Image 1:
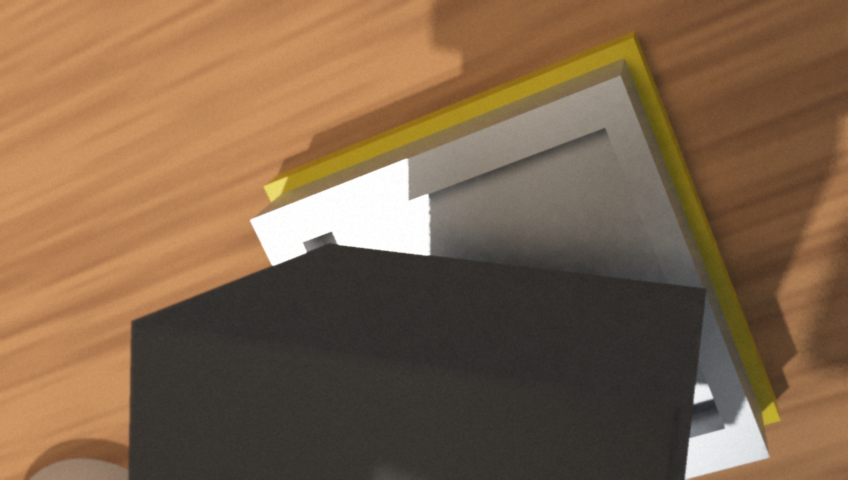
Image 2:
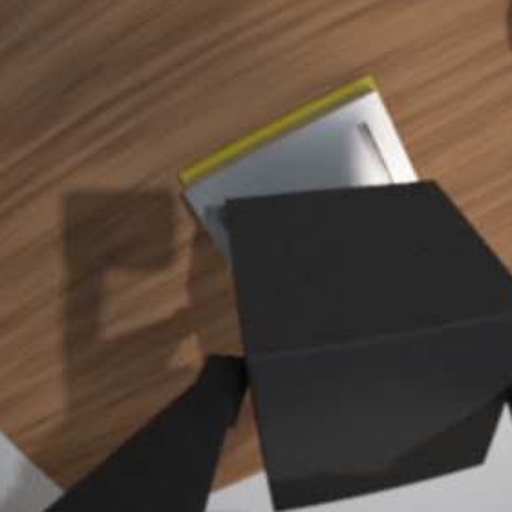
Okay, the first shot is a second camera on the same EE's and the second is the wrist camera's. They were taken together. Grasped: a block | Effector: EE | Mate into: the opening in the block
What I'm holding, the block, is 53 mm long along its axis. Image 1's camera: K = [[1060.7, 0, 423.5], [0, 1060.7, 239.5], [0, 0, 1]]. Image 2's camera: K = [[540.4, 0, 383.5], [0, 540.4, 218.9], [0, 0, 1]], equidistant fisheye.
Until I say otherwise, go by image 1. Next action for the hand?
Swing the block's rear end 7 deg right and 9 deg farther from the camera, pivoting on its leading end. Turn it 25 deg counterclockwise, as seen from its rear end. Move the block 3 mm left and 2 mm closer to the camera. Then guide it straight in.
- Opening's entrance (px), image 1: (510, 334)
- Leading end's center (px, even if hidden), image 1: (494, 446)
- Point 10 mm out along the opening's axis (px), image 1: (501, 359)
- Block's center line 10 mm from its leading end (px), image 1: (477, 470)
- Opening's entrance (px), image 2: (325, 234)
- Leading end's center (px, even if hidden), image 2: (331, 273)
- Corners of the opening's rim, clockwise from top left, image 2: (208, 203), (365, 121), (431, 261), (291, 332)
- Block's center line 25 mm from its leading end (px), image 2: (356, 335)
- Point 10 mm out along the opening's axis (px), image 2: (329, 246)
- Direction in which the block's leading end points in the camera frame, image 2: [-0.30, -0.51, 0.80]
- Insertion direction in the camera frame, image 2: [-0.22, -0.36, 0.91]
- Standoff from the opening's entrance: 33 mm
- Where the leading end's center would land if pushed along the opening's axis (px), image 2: (317, 228)
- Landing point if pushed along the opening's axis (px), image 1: (523, 347)

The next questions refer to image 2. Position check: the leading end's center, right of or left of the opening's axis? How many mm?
2 mm left
